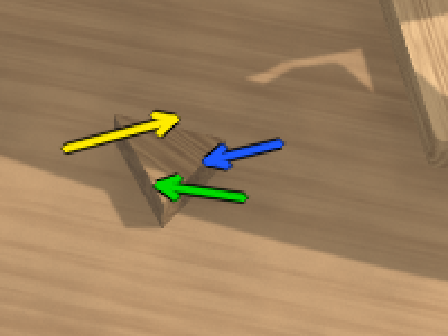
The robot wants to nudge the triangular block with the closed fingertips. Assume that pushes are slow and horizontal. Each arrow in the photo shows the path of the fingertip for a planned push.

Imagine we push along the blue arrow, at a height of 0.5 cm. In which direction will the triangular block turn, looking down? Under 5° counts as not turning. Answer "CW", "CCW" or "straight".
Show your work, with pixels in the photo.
The push goes from [279, 143] to [207, 161].
In the photo, it goes mostly left.
The center of mass is at [167, 164]. Projected to the push's height, it's at [166, 171].
The push's line passes through the center of mass.
Pushing left, through the center of mass, slides it with almost no turn.
Answer: straight
